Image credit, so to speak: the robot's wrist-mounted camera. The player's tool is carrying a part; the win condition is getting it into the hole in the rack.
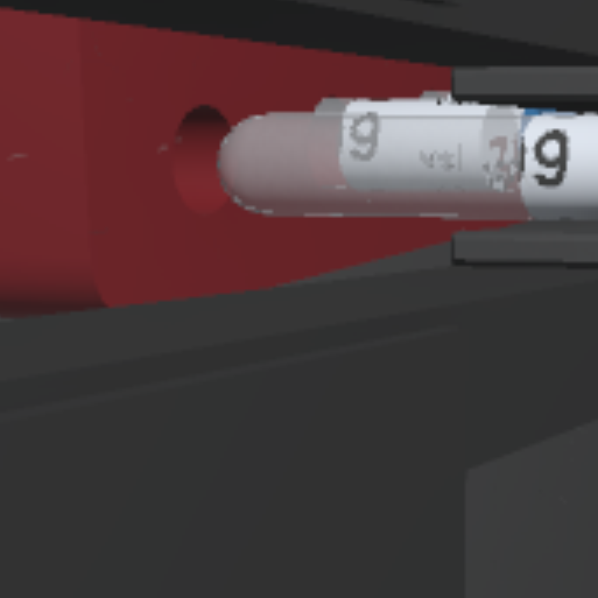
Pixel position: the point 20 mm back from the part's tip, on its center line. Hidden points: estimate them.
x=437, y=166
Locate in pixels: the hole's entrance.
x=205, y=159
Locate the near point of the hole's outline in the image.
x=172, y=159
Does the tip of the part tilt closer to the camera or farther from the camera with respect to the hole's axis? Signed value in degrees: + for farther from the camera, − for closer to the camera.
0
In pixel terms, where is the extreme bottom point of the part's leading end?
x=226, y=187
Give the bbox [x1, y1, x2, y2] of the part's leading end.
[213, 141, 239, 187]
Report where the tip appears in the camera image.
x=226, y=164
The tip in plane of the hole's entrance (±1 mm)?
yes
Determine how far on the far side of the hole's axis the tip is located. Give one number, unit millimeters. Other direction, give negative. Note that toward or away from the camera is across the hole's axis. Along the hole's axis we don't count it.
2.9
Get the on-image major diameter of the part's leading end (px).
46
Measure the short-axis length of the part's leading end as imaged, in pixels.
26
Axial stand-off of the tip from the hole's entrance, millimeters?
0.2 mm
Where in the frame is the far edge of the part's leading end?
x=239, y=164
